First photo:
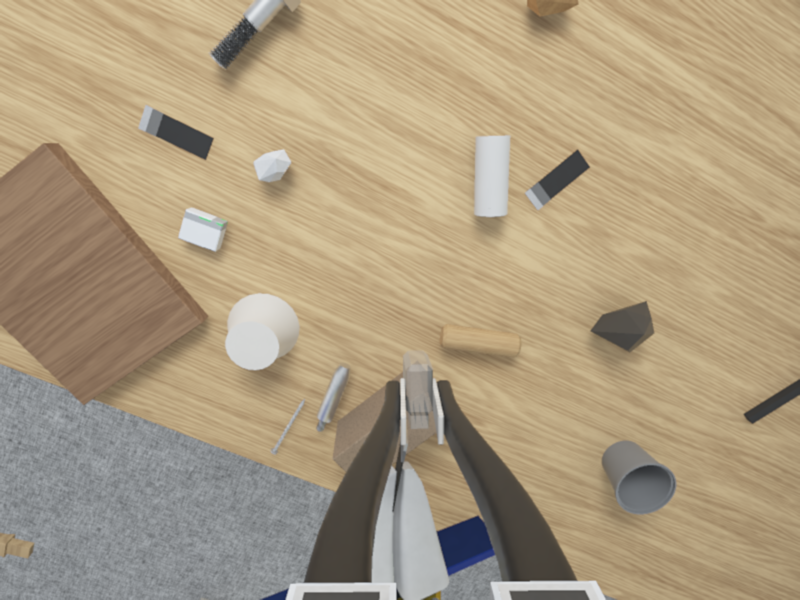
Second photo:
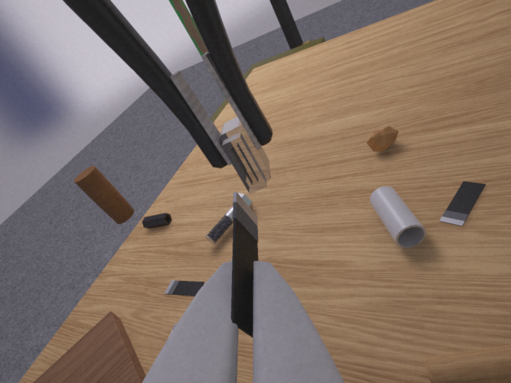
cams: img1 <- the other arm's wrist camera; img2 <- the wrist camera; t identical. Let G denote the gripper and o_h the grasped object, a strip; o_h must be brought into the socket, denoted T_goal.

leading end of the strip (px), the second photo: x=245, y=205
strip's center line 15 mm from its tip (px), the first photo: x=400, y=458
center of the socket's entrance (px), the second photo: x=245, y=166
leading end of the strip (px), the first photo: x=405, y=431

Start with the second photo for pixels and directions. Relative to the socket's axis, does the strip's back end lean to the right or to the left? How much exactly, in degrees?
right, 3°

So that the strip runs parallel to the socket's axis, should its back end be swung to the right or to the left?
left

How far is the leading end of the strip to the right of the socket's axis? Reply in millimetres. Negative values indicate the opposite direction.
+1.0

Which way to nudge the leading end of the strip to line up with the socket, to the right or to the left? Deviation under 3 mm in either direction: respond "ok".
ok

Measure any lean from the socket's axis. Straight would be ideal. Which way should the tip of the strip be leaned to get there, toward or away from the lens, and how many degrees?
Away from the lens, 20°
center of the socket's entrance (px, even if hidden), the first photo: x=417, y=417
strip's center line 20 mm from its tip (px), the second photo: x=246, y=260

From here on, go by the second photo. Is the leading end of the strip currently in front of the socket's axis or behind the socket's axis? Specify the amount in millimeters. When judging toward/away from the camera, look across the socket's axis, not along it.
behind, 9.3 mm

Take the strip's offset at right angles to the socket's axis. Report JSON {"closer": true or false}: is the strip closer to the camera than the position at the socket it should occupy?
{"closer": false}

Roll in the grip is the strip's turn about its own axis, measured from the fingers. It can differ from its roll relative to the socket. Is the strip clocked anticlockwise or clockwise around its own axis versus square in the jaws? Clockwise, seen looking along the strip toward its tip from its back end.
anticlockwise
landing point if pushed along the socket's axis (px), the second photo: x=246, y=192
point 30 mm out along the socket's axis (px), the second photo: x=241, y=213
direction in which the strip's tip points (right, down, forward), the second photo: [-0.03, -0.73, 0.68]
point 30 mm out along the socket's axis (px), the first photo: x=417, y=490
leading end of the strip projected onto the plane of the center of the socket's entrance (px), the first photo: x=405, y=409
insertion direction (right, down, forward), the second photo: [0.00, -0.45, 0.89]

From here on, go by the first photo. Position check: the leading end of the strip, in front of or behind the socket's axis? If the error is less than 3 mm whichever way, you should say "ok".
behind

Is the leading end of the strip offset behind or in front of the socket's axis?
behind
